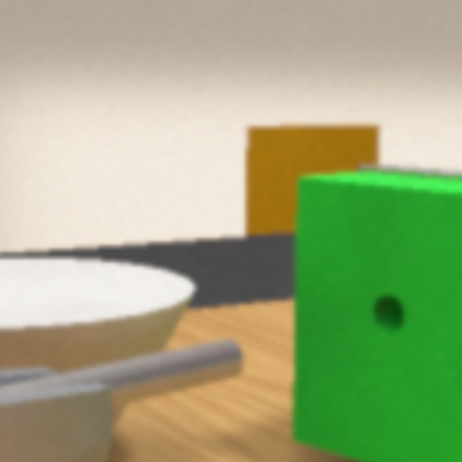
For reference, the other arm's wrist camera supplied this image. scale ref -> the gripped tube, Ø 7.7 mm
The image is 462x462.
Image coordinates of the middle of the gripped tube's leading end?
[230, 358]
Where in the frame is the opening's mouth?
[388, 314]
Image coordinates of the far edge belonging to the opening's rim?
[374, 317]
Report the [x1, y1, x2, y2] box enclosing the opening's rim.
[373, 294, 404, 333]
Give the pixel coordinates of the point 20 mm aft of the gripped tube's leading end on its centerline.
[153, 375]
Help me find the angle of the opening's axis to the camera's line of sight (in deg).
39
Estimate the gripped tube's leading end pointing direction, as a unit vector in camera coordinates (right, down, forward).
[0.67, -0.02, 0.75]
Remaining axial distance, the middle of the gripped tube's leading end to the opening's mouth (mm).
53 mm
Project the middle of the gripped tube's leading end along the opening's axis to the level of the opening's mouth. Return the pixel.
[392, 321]
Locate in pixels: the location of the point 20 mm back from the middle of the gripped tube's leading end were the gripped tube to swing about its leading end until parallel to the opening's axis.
[153, 375]
